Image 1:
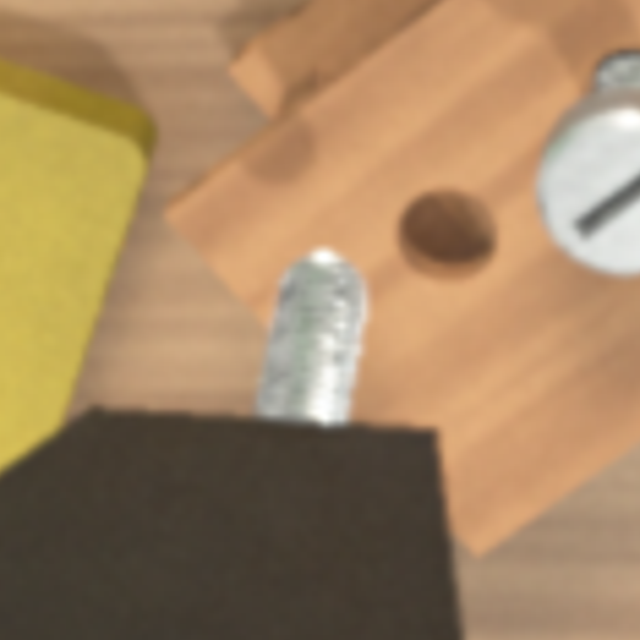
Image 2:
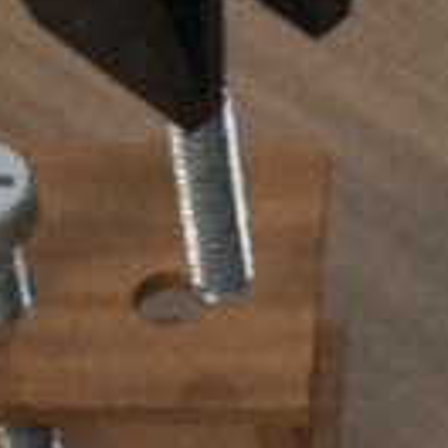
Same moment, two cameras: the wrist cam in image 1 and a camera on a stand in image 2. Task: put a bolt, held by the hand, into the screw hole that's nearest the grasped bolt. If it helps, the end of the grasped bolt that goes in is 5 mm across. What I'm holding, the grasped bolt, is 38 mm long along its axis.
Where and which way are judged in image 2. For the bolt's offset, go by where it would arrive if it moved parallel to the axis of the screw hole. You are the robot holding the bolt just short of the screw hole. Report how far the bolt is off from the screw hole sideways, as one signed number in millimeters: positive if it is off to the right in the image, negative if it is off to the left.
+5 mm

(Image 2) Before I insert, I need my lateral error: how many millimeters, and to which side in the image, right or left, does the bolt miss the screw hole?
5 mm, right

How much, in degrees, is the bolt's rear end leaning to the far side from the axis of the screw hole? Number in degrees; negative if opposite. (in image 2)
3

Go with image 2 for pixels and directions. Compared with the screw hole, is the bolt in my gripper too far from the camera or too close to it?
It's too close to the camera.

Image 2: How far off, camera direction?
5 mm too close to the camera.
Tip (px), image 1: (323, 289)
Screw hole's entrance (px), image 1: (447, 235)
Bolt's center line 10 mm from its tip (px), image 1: (307, 376)
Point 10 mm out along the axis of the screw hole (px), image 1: (431, 310)
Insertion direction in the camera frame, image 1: [0.04, -0.31, 0.95]
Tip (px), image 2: (221, 281)
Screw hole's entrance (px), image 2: (167, 298)
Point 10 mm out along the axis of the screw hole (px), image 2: (155, 218)
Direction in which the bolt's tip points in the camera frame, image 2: [0.01, 0.63, 0.78]
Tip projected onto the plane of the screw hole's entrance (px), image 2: (228, 334)
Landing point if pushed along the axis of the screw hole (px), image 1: (337, 240)
